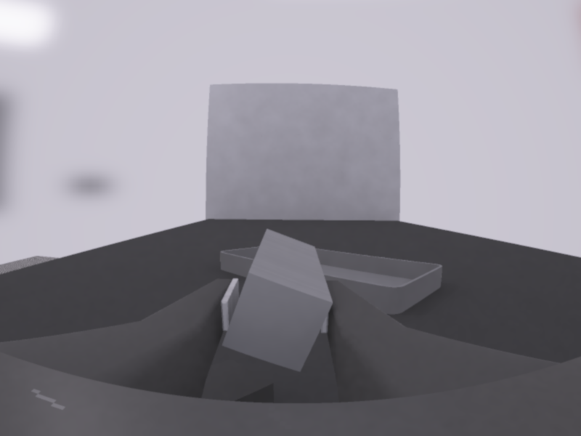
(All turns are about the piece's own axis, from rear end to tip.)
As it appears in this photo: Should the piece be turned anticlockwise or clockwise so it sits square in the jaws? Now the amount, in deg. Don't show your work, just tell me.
20 degrees anticlockwise
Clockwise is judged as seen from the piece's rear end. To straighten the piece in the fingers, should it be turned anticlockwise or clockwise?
Anticlockwise
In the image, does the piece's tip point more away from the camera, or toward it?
Away
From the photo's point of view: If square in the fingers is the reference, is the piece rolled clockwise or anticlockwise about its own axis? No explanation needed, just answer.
Clockwise
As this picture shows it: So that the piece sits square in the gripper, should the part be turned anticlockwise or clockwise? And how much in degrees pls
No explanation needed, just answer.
20 degrees anticlockwise
